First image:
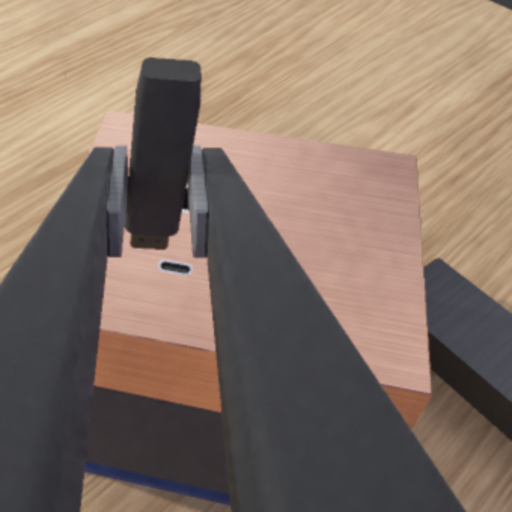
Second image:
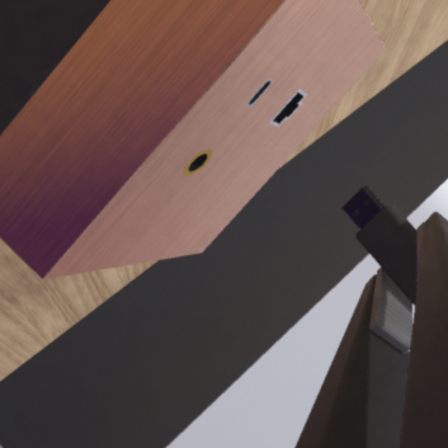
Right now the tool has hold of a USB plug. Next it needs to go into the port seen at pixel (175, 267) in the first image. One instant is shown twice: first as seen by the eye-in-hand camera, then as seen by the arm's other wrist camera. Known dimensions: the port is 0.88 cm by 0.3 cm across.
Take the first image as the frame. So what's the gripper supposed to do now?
Tilt the USB plug's tail end 5° left, pivoting on its leading end. Twist it 12° clockwise, as seen from its tail end. Move the USB plug 6.5 mm right and 26.7 mm away from the camera. Then push it straight in.

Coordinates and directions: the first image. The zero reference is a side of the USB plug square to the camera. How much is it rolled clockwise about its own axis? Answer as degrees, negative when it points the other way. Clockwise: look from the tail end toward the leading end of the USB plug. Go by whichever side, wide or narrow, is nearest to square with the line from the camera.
-5

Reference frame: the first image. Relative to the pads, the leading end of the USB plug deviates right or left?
Left
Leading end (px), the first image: (148, 245)
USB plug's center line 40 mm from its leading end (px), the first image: (167, 103)
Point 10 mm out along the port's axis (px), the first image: (176, 245)
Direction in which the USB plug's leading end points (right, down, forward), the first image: [-0.09, 0.70, 0.71]
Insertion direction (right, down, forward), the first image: [0.00, 0.71, 0.70]
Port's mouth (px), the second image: (259, 92)
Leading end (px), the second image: (353, 196)
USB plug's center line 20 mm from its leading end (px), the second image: (410, 262)
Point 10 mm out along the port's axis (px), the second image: (285, 118)
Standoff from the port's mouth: 42.7 mm
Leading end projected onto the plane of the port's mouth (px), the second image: (220, 65)
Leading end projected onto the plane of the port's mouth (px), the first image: (149, 350)
